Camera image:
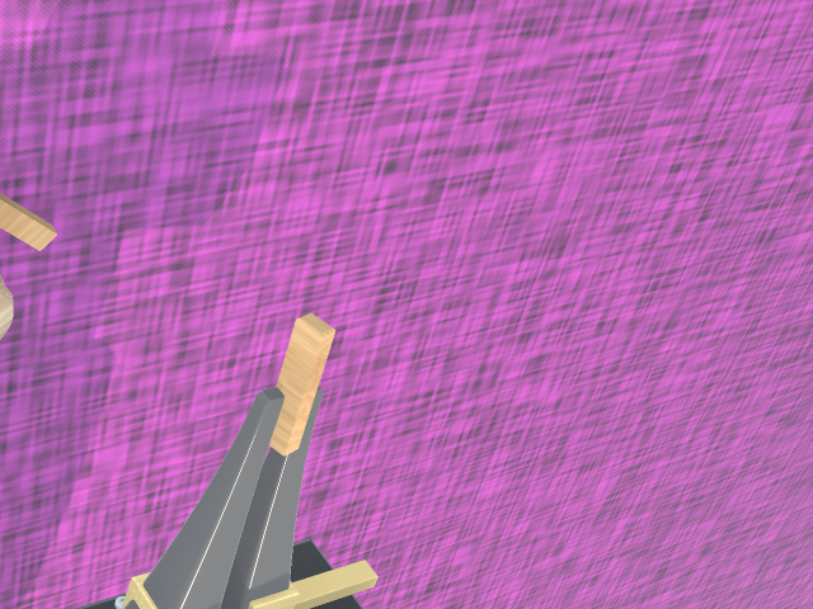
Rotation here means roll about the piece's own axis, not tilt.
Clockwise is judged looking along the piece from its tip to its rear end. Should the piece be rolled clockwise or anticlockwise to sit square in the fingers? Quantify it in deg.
Clockwise, 14°
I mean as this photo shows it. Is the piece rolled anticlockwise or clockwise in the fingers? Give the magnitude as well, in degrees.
Anticlockwise, 14°
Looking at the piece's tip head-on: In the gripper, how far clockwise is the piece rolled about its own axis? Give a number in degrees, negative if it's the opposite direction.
-14
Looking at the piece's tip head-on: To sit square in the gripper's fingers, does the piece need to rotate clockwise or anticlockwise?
Clockwise
